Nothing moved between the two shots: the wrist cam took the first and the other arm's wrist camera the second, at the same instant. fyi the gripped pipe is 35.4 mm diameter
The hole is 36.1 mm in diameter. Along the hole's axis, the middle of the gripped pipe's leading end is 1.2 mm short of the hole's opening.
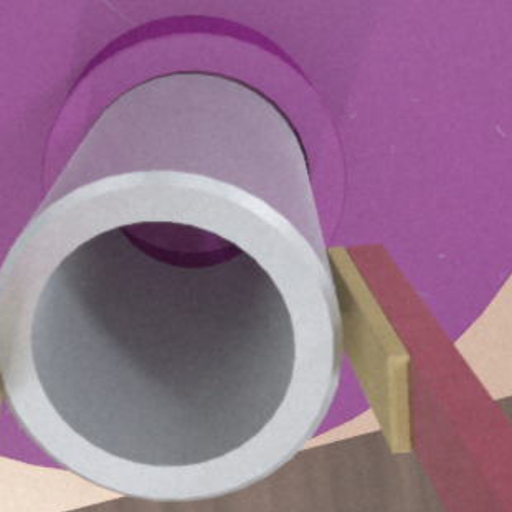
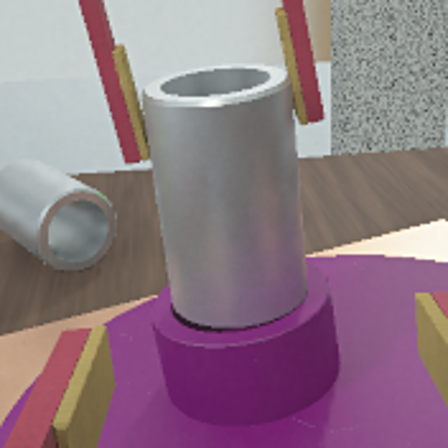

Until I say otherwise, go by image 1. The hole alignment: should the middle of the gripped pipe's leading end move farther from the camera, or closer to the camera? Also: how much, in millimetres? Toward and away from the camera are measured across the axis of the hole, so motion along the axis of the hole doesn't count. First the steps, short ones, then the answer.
Image 1: leading end at [190, 187], hole at [192, 185]
Image 2: leading end at [239, 291], hole at [239, 295]
Let g be the gap along the axis, d the offset away from image 1's camera, and s the offset to the right in image 1
s ≈ -0.3 mm
In image 1 it looks 0.3 mm out along the axis: 0.29 g + 0.96 d = 0.3
In image 2 it looks 1.0 mm out along the axis: 0.88 g + 0.47 d + 0.05 s = 1.0
Solving: g = 1.2 mm, d = 0.0 mm
So: 0.0 mm
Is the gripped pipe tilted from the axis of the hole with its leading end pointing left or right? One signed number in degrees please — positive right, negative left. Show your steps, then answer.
Leading end at [190, 187]
50 mm back along its center line: [165, 323]
If it were straight, that would be at [194, 327]
The difference has a component of 28.3 px left
At about 9.63 px/mm, that's 28.3 / 9.63 = 2.9 mm
Its tail end leans asin(2.9 / 50) = 3° that way, so its leading end points right
So: +3
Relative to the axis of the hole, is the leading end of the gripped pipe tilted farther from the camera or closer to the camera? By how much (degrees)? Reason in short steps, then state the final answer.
Leading end at [190, 187]
50 mm back along its center line: [165, 323]
If it were straight, that would be at [194, 327]
The difference has a component of 4.7 px closer to the camera
At about 8.93 px/mm, that's 4.7 / 8.93 = 0.5 mm
Its tail end leans asin(0.5 / 50) = 1° that way, so its leading end points farther from the camera
So: 1° farther
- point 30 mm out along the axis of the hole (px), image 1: [194, 254]
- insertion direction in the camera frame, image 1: [0.05, -0.23, 0.97]
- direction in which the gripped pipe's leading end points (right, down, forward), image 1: [0.10, -0.22, 0.97]
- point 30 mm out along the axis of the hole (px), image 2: [219, 188]
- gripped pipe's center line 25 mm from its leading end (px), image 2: [229, 202]
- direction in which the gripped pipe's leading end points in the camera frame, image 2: [0.10, 0.92, 0.37]
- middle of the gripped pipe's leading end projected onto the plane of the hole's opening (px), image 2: [240, 295]
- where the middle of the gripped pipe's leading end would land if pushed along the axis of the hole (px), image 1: [190, 185]
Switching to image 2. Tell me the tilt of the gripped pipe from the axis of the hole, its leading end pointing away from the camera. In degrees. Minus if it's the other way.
+1
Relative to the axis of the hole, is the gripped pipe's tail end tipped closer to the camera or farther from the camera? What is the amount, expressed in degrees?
1° closer
